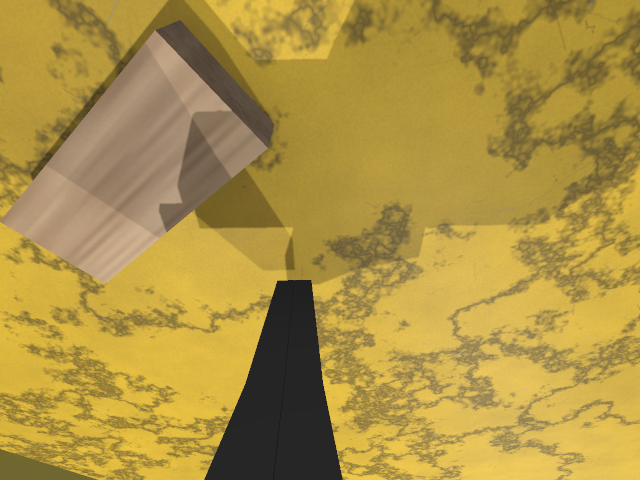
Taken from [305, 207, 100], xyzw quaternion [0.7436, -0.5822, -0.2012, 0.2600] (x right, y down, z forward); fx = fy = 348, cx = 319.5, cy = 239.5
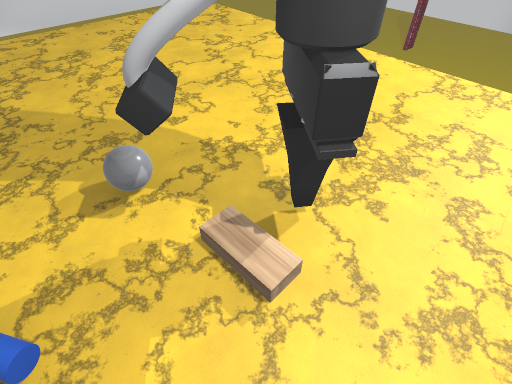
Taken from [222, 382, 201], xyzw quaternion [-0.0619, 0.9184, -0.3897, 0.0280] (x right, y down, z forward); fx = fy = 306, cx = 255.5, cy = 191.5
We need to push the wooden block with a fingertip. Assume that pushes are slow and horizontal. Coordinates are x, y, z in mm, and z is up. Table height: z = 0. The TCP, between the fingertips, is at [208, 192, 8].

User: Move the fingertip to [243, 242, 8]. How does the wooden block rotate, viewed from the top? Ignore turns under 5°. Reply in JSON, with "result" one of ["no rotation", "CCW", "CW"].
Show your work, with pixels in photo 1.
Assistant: The push goes from [295, 292] to [153, 186].
In photo 1, it goes mostly left.
The center of mass is at [136, 173].
The push's line passes through the center of mass.
Pushing left, through the center of mass, slides it with almost no turn.
Answer: {"result": "no rotation"}
